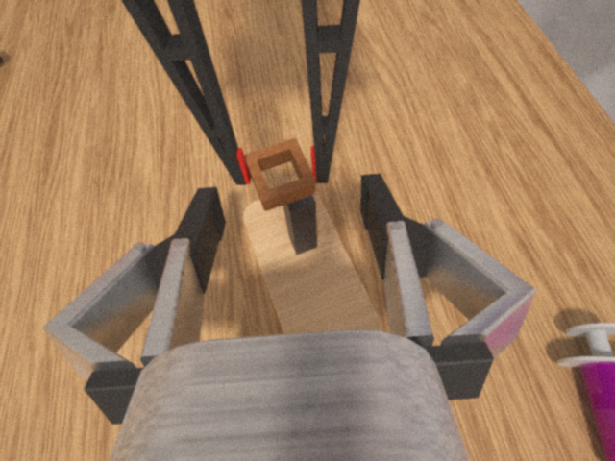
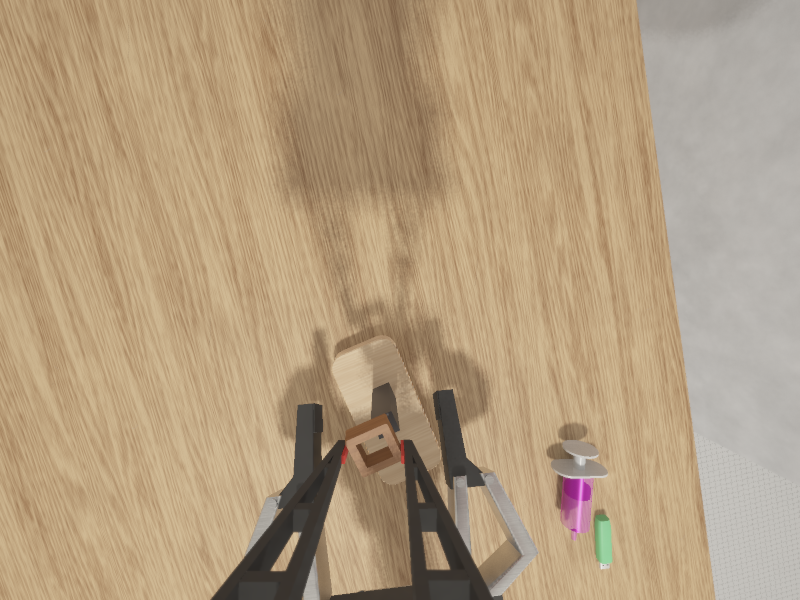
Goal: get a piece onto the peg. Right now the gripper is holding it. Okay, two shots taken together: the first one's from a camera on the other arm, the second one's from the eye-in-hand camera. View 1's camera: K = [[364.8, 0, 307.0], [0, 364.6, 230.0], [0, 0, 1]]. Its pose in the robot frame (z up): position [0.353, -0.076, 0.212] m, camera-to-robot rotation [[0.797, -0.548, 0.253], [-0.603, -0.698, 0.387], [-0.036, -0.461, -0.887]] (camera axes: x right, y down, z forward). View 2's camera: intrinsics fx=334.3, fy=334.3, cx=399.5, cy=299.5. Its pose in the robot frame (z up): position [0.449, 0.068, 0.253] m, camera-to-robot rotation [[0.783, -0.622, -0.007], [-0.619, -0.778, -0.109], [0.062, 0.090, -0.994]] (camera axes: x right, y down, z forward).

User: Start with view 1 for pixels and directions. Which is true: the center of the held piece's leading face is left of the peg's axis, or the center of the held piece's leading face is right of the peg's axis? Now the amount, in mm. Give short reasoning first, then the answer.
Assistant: Leading end at (281, 180), peg at (297, 195)
Gap along the axis ≈ 13.0 mm
Pushed straight on, it lands at (284, 197)
Its miss has a component of 14.0 px left
Scale that way ≈ 2.26 px/mm
Offset = 14.0 / 2.26 = 6.2 mm
Answer: Left, 6.2 mm

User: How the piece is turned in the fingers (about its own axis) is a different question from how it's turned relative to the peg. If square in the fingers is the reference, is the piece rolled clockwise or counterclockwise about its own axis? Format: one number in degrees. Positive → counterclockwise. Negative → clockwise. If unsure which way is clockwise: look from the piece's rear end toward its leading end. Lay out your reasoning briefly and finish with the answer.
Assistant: Across its leading end, its midline runs from (255, 189) to (306, 171)
Square in the fingers, that would run from (254, 179) to (307, 181)
So it's rolled about 23° counterclockwise
Answer: +23

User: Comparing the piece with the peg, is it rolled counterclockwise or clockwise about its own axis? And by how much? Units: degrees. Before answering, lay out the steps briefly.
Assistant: Across its leading end, its midline runs from (255, 189) to (306, 171)
Matched to the peg, that would run from (255, 189) to (306, 172)
So it's rolled about 0°
Answer: 0 degrees

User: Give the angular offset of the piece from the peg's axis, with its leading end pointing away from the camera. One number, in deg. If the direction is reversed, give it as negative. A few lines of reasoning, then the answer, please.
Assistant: If it were straight, the piece would be seen about 36° from end-on
It's seen about 29° from end-on
Its rear end leans 36 - 29 = 7° closer to the camera, so its leading end points farther from the camera
Answer: +7
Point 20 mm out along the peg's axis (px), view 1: (294, 168)
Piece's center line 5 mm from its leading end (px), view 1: (280, 174)
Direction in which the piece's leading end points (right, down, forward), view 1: [-0.01, 0.36, 0.93]
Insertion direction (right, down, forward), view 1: [0.04, 0.46, 0.89]
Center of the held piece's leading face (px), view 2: (373, 439)
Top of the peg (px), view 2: (385, 425)
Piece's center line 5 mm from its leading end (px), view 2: (374, 445)
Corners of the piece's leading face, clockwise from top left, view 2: (344, 430), (385, 412), (401, 447), (362, 464)
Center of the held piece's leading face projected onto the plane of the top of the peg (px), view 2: (374, 427)

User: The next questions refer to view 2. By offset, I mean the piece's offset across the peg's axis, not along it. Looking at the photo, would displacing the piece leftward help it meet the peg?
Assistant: No

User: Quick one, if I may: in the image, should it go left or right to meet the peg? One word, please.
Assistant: right
